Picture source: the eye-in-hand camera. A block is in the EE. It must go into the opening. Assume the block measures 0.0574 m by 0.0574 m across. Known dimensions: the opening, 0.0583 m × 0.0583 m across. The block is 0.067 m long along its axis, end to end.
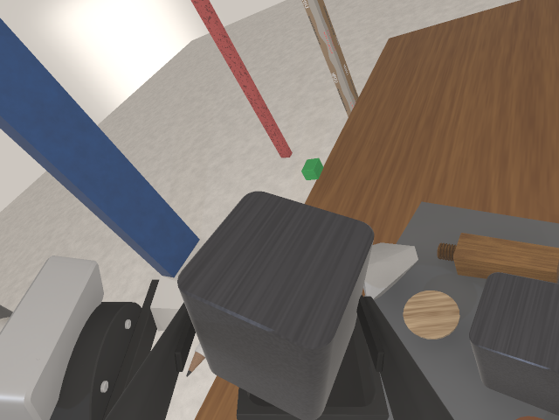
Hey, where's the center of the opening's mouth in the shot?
[308, 345]
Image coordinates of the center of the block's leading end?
[284, 341]
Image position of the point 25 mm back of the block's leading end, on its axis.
[283, 314]
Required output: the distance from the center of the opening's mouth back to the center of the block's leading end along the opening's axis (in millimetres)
3.2 mm
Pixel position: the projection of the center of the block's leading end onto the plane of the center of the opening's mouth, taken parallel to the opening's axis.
[284, 344]
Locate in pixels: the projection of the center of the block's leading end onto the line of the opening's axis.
[308, 341]
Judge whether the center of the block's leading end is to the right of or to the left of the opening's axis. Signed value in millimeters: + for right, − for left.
-11.8
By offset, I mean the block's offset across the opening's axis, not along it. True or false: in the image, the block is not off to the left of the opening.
False
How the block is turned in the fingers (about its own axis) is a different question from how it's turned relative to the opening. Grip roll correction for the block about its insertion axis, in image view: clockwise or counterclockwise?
counterclockwise
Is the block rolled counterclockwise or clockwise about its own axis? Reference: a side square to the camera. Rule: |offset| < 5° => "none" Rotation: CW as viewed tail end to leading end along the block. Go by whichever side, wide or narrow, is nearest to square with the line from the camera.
clockwise
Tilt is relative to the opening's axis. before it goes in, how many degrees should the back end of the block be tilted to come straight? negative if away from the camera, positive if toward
-5°
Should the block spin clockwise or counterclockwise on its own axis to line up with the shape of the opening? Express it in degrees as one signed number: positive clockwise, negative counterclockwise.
-26
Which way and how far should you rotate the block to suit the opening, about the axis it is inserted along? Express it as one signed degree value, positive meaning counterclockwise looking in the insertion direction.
+26°
